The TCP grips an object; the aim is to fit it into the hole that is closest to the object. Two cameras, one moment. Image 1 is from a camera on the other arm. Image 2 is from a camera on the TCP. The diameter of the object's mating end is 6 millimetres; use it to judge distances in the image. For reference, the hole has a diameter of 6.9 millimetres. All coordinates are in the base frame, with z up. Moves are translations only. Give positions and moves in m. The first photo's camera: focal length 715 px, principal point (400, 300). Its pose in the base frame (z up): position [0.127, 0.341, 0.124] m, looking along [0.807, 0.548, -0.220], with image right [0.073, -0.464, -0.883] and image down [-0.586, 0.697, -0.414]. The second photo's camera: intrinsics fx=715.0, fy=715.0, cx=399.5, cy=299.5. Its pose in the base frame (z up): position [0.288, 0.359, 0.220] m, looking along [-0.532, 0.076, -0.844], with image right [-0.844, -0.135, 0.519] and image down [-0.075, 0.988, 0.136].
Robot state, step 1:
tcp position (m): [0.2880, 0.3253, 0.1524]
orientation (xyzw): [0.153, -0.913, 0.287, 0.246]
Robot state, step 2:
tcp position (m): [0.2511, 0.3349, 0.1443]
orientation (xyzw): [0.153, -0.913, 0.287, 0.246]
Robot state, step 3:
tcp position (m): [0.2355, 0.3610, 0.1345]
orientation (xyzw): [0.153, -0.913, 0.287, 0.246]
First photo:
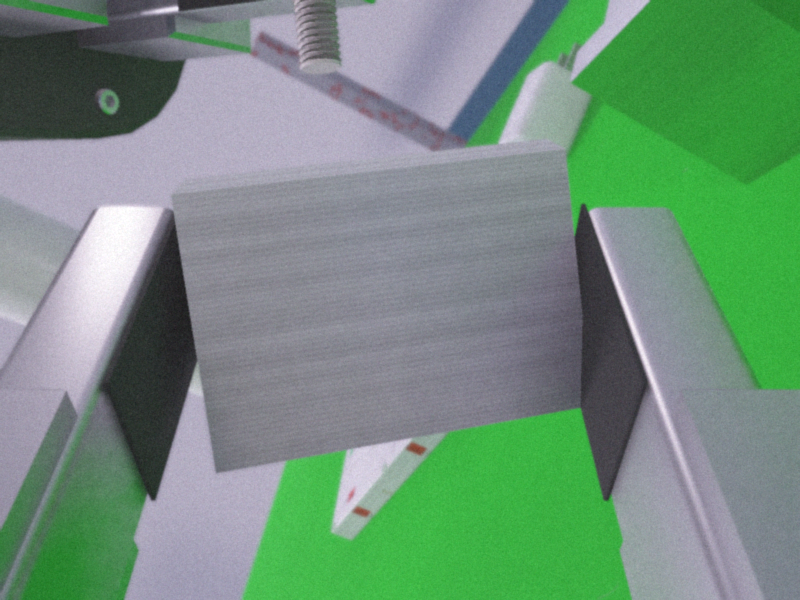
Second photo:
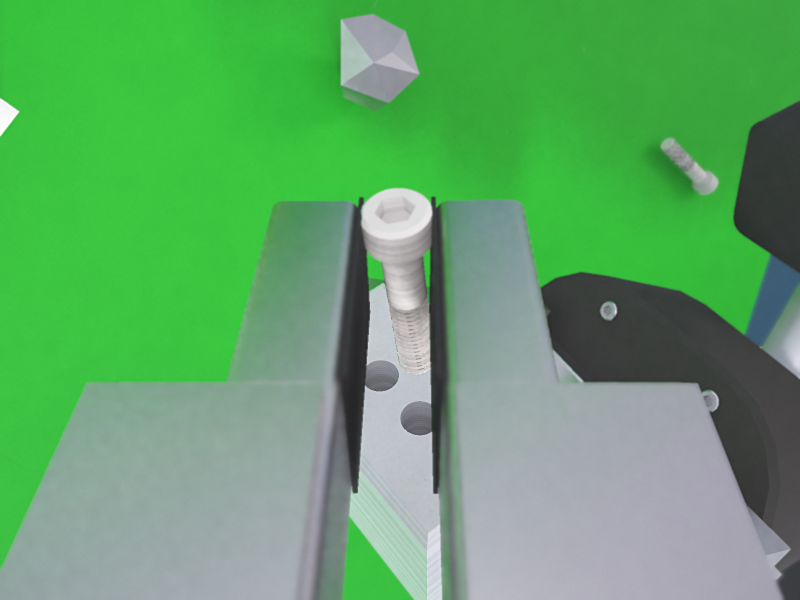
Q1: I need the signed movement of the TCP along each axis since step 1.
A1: [-0.0525, 0.0357, -0.0179]
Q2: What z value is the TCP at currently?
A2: 0.1345
